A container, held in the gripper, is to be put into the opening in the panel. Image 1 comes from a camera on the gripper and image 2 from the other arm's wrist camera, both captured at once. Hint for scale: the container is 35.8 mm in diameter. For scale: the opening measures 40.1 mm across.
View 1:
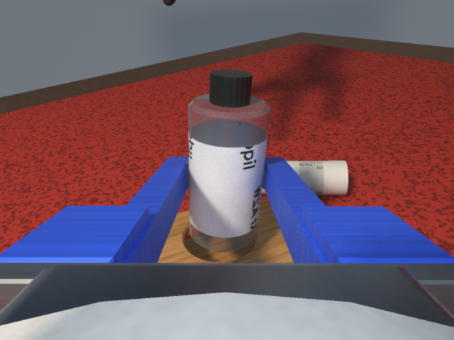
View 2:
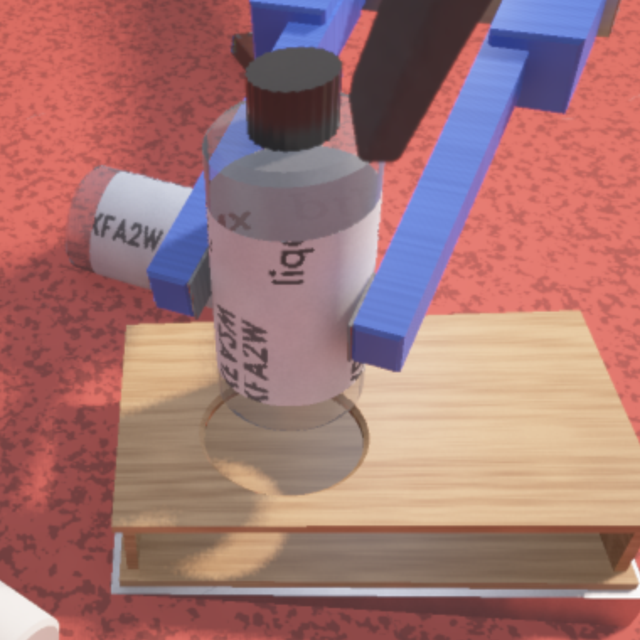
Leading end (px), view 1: [222, 232]
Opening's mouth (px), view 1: [219, 234]
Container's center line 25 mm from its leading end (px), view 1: [225, 191]
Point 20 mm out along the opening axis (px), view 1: [219, 206]
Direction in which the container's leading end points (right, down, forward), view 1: [-0.05, 0.89, 0.45]
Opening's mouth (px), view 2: [282, 432]
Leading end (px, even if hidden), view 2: [289, 385]
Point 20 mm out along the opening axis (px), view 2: [287, 374]
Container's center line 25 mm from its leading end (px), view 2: [290, 308]
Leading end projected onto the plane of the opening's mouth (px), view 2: [287, 409]
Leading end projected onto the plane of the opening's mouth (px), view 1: [222, 244]
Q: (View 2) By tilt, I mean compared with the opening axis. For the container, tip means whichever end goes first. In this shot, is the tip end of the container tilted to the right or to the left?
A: It's tilted to the right.
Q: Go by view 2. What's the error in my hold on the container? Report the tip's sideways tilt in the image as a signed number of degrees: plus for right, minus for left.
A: 3°
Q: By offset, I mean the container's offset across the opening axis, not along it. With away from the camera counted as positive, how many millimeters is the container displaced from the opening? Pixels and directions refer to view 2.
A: 8.3 mm
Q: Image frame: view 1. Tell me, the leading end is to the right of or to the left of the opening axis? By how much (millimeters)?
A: Right, 1.8 mm
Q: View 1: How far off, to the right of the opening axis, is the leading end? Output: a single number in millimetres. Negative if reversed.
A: 1.8
